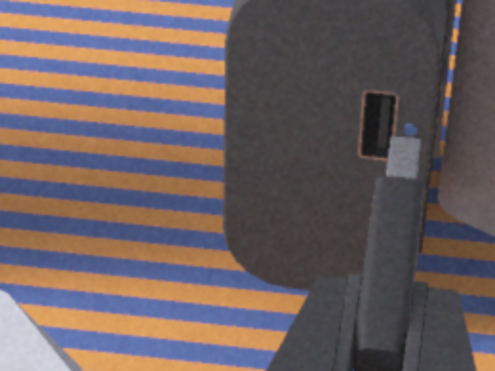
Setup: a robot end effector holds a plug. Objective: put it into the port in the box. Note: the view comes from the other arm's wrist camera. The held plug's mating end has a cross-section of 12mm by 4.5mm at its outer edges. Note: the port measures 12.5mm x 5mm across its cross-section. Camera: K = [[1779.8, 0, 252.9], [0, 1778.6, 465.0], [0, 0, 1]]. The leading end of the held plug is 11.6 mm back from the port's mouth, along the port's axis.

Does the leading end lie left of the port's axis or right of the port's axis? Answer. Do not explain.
Right
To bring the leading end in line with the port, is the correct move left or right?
Left
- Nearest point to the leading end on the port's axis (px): (371, 168)
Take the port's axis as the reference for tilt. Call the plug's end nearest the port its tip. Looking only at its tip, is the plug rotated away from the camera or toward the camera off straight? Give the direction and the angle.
Toward the camera, 5°
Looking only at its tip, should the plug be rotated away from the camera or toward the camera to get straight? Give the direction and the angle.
Away from the camera, 5°
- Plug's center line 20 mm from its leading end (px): (392, 255)
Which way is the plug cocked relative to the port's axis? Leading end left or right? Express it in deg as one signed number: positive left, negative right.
1
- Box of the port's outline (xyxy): [360, 91, 396, 158]
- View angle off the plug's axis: 41 deg
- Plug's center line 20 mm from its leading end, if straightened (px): (392, 246)
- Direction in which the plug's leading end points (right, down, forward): [0.13, -0.77, 0.62]
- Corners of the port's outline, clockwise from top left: (365, 91), (396, 94), (390, 158), (360, 155)
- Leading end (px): (403, 166)
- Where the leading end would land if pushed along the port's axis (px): (409, 122)
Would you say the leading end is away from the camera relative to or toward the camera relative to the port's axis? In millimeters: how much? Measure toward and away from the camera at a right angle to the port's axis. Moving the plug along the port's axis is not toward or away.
Toward, 1.4 mm
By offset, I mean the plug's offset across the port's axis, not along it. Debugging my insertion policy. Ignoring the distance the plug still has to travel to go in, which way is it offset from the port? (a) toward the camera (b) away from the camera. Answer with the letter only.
a
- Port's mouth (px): (378, 125)
